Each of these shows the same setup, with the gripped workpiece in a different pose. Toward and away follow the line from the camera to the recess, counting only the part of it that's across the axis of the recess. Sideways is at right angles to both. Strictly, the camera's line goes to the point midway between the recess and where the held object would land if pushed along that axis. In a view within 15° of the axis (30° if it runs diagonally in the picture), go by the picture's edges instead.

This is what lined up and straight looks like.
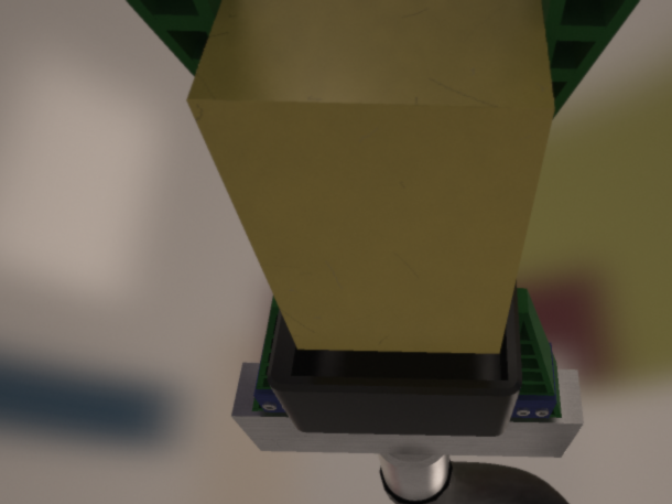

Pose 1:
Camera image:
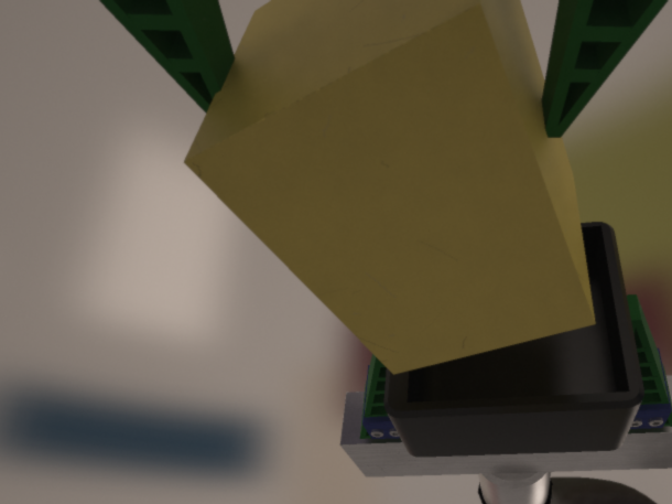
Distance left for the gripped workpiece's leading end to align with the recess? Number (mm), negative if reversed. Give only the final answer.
-7
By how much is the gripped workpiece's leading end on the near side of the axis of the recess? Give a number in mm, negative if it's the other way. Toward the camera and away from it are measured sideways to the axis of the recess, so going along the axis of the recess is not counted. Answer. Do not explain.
0
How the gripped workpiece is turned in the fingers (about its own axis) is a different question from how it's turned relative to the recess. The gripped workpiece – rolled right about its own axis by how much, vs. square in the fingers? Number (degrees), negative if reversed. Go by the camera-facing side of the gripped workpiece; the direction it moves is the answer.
-1
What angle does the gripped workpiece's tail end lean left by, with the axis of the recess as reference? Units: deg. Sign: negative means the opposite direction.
18
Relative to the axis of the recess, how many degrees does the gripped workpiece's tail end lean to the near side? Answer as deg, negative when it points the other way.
-4
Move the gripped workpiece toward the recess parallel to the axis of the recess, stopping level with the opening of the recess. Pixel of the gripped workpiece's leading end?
(489, 309)

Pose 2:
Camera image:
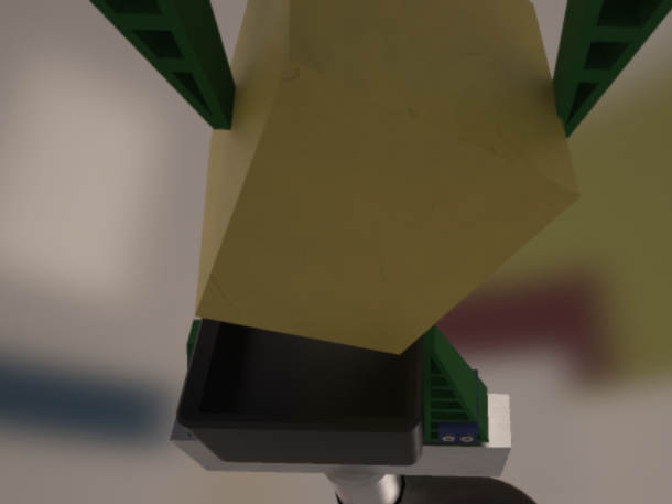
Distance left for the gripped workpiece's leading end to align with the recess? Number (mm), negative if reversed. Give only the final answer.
5
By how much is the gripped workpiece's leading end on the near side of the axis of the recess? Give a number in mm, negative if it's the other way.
-6
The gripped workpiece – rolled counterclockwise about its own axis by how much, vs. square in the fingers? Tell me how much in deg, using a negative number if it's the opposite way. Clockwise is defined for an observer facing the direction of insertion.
8
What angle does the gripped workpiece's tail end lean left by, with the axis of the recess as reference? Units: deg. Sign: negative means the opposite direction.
-29
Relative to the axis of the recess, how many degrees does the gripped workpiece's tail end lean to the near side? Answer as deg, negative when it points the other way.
13
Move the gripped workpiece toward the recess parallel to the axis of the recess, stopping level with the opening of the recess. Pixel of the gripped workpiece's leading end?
(325, 308)

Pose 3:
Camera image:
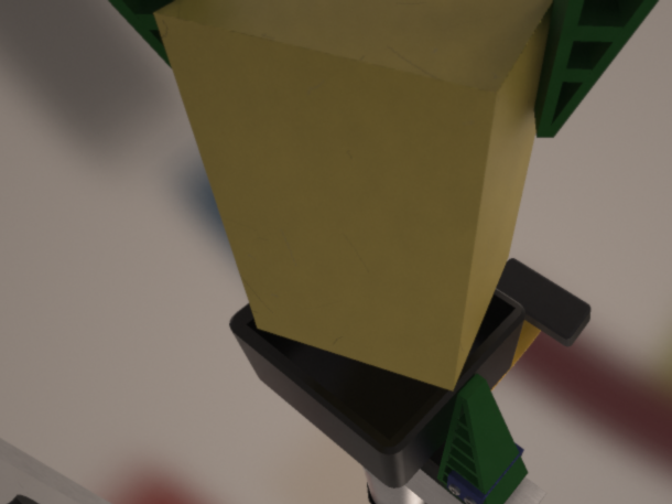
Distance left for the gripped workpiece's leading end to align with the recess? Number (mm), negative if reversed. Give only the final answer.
4
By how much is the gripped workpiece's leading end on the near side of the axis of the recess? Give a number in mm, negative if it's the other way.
6
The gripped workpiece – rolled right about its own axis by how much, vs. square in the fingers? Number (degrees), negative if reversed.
-18
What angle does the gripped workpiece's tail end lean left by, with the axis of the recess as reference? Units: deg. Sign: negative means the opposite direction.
-3
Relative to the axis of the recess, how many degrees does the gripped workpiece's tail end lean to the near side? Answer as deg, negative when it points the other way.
-7
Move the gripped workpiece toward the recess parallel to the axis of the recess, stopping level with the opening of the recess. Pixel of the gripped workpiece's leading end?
(396, 329)

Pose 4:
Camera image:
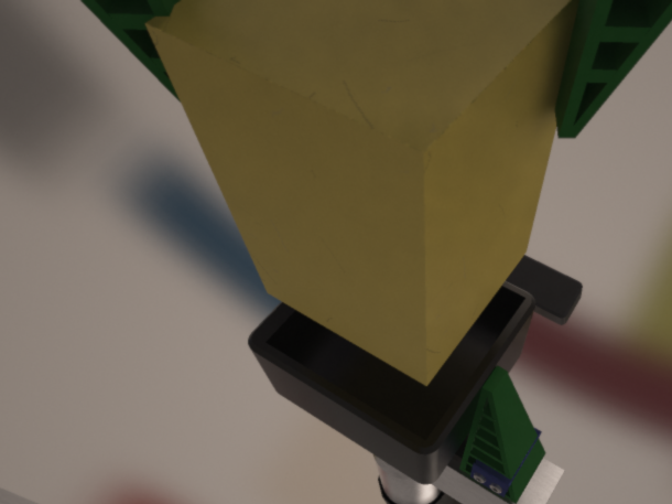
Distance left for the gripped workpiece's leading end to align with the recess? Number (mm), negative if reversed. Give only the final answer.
2
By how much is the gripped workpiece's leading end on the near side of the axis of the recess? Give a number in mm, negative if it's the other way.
-2
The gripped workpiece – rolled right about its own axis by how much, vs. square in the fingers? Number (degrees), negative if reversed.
-32
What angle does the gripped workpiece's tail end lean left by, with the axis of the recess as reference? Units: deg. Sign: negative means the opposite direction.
0
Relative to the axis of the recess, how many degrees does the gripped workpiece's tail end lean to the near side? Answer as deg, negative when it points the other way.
0
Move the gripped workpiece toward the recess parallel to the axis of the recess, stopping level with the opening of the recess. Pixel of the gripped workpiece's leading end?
(404, 314)

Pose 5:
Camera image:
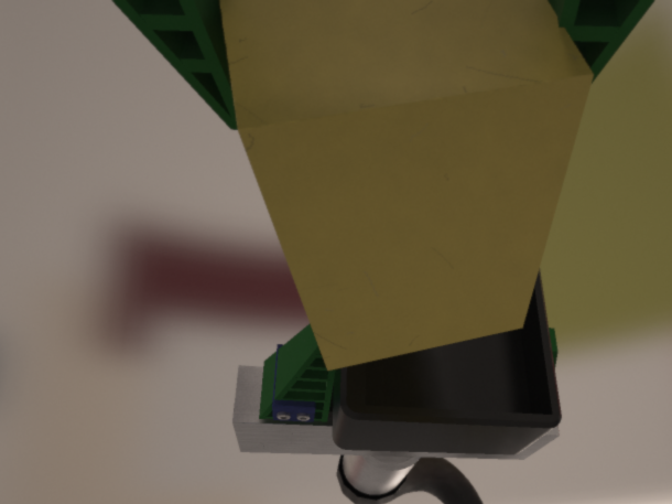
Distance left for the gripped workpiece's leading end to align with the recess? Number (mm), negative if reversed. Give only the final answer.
-23
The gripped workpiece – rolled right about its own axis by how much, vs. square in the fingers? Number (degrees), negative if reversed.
16
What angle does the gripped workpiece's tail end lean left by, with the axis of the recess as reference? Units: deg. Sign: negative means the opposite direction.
14
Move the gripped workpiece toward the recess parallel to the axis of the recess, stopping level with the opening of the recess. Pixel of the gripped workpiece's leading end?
(392, 308)

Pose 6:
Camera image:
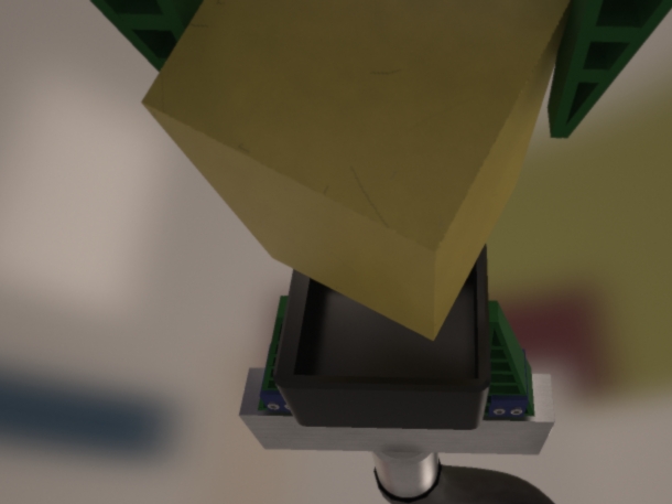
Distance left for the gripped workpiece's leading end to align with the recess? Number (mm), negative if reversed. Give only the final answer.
4
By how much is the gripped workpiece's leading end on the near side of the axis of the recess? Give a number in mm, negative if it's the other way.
-4
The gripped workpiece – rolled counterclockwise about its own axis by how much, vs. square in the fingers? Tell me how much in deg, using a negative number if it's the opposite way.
-26
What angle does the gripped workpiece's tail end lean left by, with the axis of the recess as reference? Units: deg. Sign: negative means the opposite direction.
2
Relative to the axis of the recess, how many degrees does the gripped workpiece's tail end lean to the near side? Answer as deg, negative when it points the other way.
22
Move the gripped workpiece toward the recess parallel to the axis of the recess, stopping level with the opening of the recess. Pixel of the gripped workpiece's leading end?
(401, 294)

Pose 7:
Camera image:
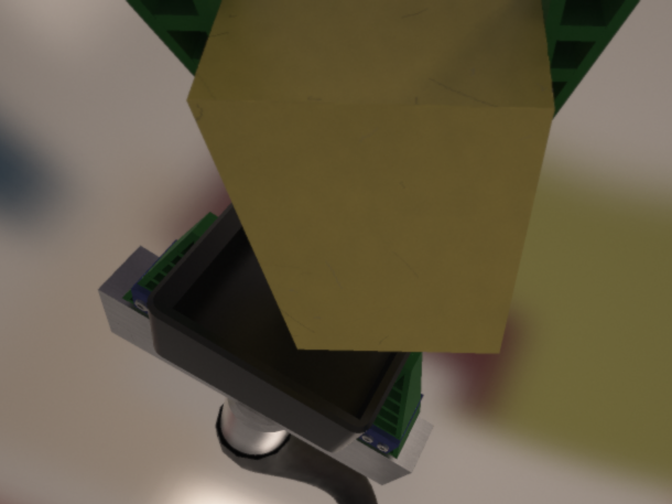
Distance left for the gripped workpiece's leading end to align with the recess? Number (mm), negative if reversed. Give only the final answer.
19
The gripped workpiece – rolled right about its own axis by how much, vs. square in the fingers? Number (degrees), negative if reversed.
0
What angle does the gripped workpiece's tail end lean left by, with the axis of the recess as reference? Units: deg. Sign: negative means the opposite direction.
25
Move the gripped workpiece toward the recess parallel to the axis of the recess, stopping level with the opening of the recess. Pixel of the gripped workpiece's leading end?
(377, 308)
